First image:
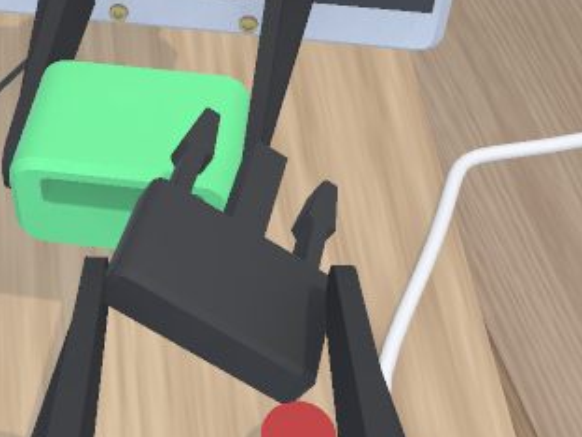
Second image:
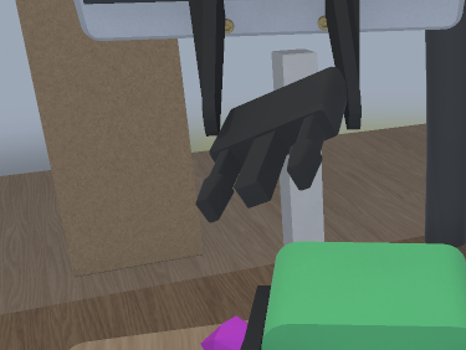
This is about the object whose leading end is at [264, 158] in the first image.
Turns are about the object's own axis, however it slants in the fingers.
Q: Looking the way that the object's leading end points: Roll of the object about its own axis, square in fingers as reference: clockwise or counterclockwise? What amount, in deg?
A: 27 deg clockwise

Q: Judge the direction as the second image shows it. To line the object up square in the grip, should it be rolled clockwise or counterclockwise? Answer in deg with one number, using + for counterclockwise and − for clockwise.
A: -27
